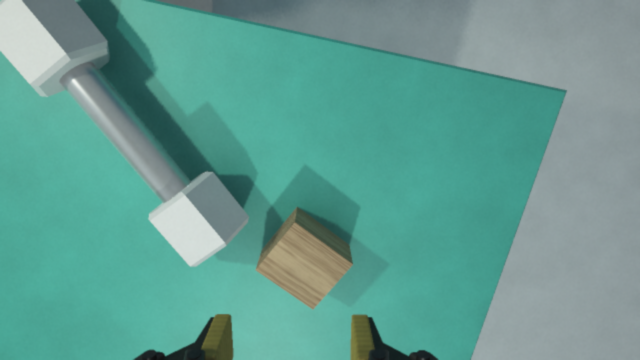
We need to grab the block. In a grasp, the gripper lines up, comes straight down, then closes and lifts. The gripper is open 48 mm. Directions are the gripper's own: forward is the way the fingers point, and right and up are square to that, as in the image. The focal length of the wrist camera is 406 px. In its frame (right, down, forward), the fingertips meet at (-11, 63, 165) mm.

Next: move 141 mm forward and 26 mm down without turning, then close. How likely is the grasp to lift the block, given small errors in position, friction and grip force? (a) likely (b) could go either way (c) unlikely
c

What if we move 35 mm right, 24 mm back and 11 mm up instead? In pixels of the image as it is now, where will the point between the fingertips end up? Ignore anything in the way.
(389, 351)

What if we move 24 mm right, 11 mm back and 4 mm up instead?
(352, 344)

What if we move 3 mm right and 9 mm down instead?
(299, 354)
